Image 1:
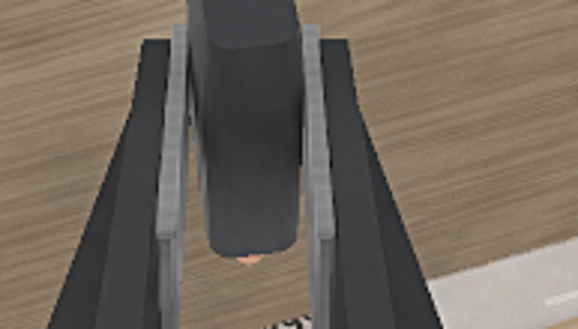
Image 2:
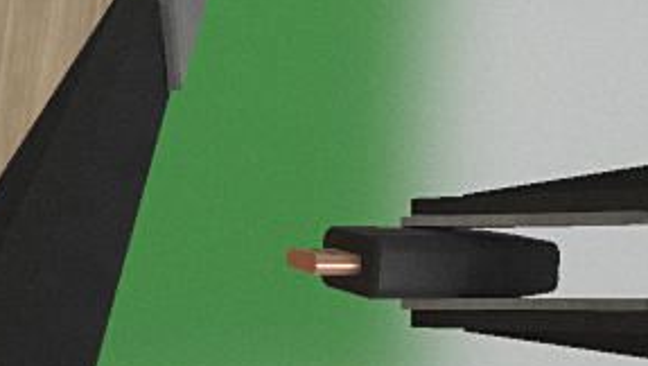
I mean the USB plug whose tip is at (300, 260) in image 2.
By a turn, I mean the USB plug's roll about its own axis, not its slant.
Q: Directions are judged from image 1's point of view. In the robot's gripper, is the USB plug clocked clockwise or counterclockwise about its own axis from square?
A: Counterclockwise
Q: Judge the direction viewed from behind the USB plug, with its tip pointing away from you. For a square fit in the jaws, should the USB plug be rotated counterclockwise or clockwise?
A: Clockwise
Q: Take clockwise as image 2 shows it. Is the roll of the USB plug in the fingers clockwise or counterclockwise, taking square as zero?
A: Clockwise
